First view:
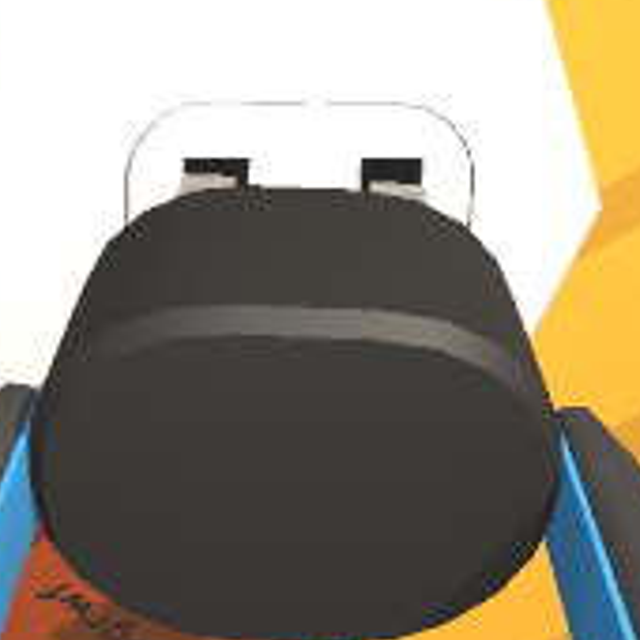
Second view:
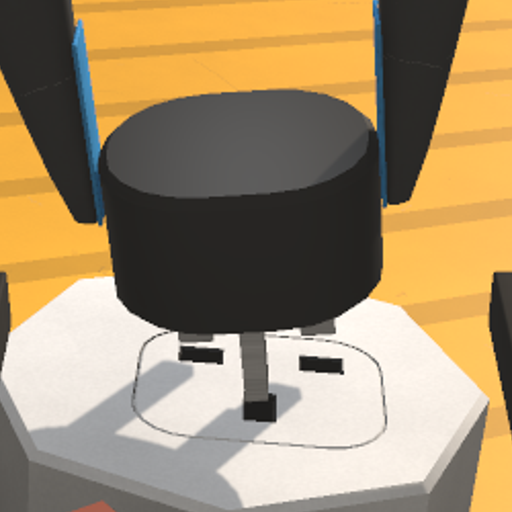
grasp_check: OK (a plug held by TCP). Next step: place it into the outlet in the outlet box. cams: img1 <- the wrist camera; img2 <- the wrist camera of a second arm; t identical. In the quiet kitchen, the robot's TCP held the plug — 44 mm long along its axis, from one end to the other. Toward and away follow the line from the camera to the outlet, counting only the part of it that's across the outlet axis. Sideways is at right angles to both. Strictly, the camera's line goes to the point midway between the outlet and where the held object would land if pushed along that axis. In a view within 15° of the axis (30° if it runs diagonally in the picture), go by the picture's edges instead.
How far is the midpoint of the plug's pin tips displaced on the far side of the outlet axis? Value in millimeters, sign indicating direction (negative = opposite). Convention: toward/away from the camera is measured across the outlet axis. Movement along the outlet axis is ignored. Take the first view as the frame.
-1
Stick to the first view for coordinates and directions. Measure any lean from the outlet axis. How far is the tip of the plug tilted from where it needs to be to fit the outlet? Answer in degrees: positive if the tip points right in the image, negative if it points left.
+11°
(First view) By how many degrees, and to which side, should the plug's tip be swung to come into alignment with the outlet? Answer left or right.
11 degrees, left
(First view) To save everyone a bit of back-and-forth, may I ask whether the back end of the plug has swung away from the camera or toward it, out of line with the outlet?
Away
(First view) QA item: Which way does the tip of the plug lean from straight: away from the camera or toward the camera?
The tip leans 2° toward the camera.
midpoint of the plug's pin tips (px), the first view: [298, 263]
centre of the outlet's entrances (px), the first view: [300, 252]
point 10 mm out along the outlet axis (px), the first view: [314, 284]
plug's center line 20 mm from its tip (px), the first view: [297, 354]
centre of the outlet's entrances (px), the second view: [260, 385]
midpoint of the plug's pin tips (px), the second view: [257, 364]
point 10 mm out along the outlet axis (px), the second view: [265, 336]
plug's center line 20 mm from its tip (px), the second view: [248, 268]
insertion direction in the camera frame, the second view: [-0.08, 0.87, 0.48]
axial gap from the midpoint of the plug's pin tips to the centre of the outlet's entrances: 4 mm
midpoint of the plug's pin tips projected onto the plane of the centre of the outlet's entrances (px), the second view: [255, 384]
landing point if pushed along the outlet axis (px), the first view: [293, 251]
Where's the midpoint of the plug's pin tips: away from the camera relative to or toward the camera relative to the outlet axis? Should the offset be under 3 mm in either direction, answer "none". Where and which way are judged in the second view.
none
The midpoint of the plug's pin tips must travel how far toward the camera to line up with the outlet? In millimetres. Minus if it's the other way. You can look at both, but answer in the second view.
0
